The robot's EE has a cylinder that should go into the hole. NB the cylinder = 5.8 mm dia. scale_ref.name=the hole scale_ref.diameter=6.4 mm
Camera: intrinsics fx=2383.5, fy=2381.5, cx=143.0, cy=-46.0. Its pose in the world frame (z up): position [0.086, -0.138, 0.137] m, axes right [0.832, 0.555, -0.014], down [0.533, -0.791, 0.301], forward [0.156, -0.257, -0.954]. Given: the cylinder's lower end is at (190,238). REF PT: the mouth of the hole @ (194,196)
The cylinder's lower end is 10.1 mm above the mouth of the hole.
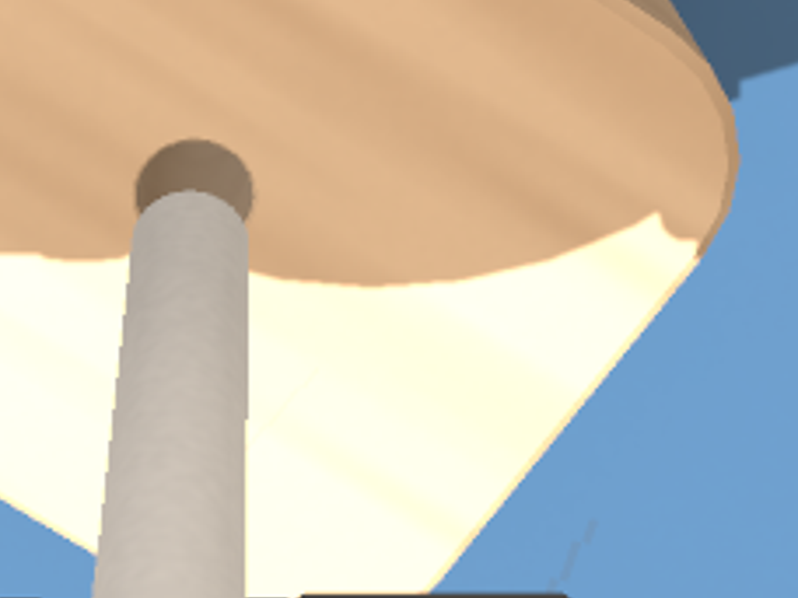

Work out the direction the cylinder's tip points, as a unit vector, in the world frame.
[0.00, 0.06, -1.00]
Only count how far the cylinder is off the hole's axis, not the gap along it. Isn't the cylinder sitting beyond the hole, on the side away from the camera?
No
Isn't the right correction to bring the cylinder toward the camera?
No
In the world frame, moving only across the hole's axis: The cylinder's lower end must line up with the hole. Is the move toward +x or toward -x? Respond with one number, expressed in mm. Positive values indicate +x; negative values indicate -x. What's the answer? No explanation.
1.4
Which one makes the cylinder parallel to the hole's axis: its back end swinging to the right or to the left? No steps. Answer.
right
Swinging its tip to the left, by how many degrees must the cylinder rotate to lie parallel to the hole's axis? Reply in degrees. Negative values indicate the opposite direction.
2
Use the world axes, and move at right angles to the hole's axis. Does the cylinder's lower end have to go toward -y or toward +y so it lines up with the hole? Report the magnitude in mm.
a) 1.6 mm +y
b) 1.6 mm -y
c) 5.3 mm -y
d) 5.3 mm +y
b
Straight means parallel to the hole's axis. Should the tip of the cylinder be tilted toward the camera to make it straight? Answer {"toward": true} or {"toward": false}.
{"toward": false}
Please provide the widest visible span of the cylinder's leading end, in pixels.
89
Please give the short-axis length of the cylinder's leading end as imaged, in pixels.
79
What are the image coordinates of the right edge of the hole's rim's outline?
(253,195)
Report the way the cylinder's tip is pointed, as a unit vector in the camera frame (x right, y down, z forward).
[0.05, -0.34, 0.94]
